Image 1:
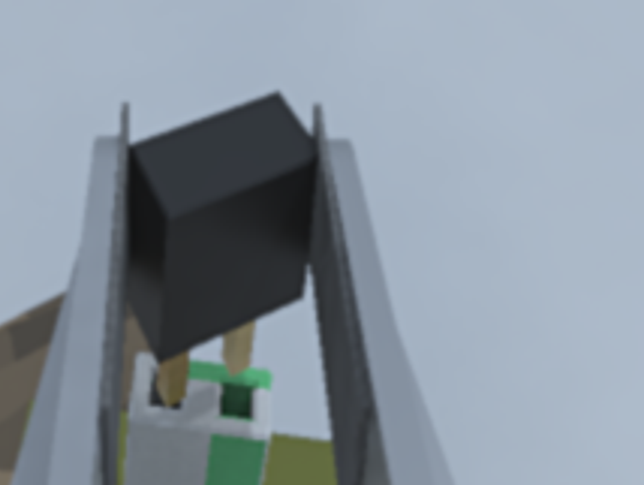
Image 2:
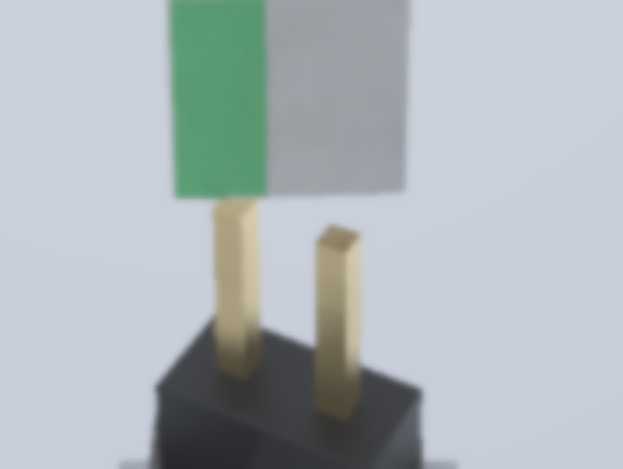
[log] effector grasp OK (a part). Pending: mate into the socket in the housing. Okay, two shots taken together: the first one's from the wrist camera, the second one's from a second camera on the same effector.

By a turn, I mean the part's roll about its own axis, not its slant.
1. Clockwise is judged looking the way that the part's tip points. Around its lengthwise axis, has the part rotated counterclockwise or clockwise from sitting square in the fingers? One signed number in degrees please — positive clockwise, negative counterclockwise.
-26
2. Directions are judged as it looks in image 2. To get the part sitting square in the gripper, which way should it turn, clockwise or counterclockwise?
Counterclockwise
